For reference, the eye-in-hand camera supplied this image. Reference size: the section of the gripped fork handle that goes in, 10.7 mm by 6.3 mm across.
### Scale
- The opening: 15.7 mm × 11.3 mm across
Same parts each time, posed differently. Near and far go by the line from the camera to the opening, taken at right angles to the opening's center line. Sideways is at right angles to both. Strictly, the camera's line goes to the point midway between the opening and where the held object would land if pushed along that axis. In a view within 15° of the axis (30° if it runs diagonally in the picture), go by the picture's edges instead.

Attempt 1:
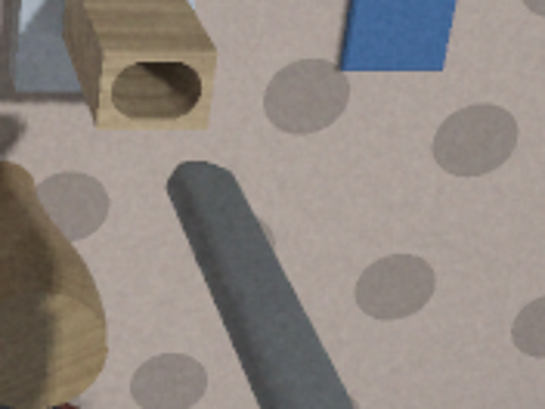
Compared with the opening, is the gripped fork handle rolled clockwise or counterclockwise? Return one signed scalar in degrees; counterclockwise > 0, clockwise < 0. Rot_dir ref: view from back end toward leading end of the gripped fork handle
0
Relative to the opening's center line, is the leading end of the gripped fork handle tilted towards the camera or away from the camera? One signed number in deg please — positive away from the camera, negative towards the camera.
0
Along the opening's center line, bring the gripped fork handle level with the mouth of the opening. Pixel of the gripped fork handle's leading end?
x=156, y=90
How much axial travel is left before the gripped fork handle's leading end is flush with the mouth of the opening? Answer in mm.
27.9 mm

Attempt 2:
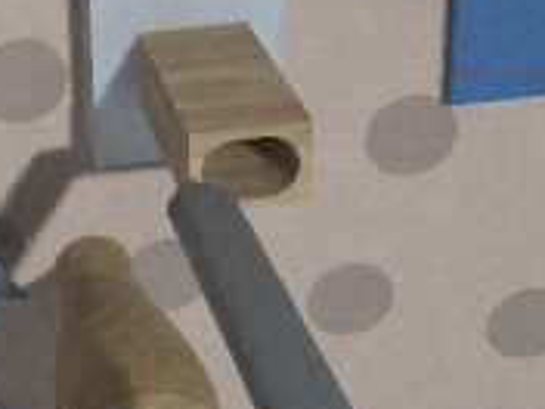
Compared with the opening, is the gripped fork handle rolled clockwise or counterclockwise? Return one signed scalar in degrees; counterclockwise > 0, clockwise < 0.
0
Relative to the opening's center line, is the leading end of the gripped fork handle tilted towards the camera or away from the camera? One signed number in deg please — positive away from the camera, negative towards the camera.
2
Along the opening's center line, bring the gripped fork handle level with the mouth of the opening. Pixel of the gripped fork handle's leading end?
x=186, y=175
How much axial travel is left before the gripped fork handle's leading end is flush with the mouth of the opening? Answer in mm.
5.9 mm

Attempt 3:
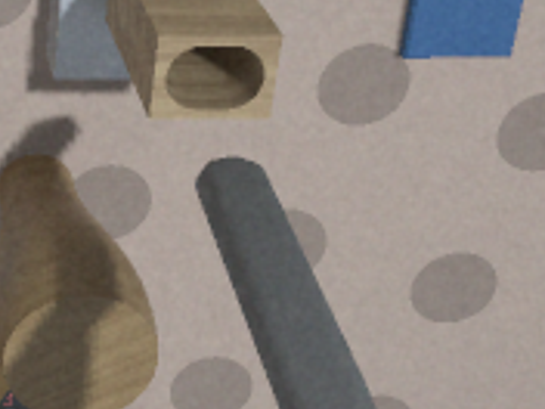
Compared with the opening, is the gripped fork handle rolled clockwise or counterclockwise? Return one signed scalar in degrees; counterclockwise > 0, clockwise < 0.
13
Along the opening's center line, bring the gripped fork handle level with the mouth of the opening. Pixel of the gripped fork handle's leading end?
x=206, y=131
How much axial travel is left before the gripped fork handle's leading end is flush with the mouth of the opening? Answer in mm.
11.8 mm

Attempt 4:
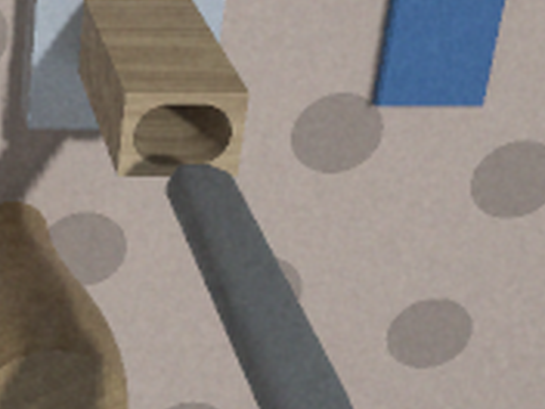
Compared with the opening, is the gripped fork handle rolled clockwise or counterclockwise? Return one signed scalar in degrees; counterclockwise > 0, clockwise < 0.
0
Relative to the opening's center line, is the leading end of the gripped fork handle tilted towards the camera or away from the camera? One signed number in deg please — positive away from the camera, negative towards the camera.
0
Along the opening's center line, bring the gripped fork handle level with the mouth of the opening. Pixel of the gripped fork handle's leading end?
x=181, y=147
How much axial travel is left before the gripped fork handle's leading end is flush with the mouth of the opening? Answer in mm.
8.6 mm

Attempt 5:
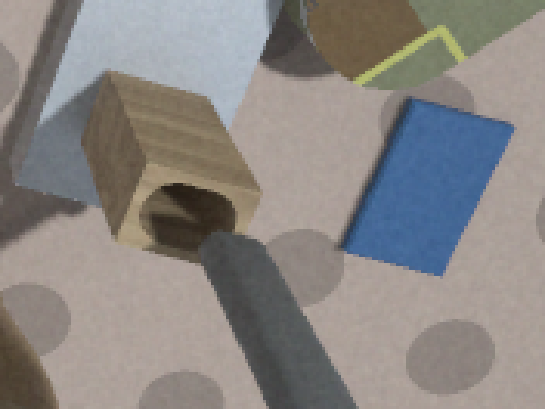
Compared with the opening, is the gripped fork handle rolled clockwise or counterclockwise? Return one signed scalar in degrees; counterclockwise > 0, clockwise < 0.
9
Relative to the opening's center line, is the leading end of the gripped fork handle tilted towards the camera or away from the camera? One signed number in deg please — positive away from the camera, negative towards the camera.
5
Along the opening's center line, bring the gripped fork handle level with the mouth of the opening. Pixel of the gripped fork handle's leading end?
x=221, y=231
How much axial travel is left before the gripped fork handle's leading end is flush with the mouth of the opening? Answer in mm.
4.0 mm

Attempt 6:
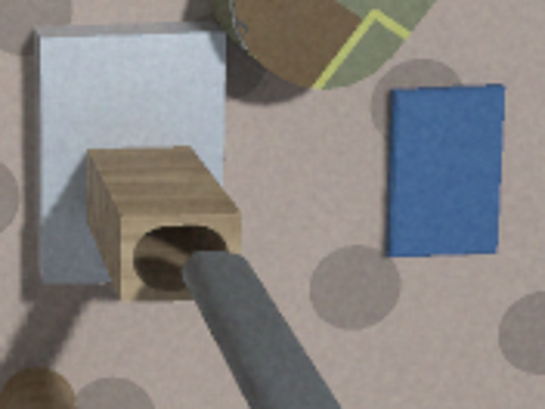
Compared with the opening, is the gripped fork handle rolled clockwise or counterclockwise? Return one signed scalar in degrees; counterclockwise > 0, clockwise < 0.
-3
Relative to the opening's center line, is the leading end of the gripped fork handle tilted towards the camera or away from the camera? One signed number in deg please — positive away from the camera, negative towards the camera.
-2
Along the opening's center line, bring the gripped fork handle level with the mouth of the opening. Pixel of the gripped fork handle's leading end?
x=199, y=244
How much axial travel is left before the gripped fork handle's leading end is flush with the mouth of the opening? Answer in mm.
7.6 mm

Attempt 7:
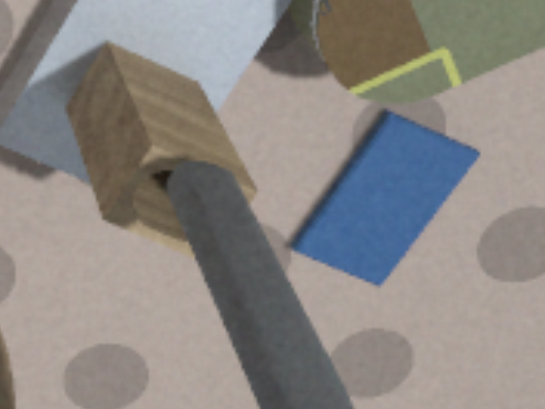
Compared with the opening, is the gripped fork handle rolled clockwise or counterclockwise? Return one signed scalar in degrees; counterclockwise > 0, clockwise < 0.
25
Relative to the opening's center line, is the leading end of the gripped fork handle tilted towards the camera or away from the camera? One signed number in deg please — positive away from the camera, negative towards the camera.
0
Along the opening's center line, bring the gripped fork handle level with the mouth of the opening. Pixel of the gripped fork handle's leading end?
x=191, y=164
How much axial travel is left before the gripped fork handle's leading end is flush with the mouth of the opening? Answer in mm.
2.2 mm

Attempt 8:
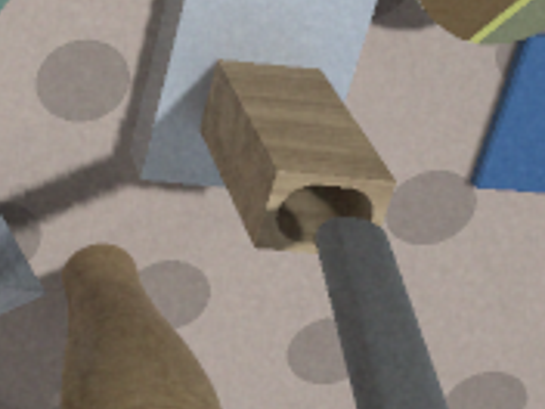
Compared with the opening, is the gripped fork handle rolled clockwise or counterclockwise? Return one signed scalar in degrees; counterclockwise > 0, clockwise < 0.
6
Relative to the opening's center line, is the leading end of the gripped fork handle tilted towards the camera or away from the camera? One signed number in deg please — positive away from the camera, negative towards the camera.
13
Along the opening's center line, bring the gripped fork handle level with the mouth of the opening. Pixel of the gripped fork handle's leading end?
x=330, y=198
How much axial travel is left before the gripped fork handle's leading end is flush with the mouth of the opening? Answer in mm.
8.4 mm
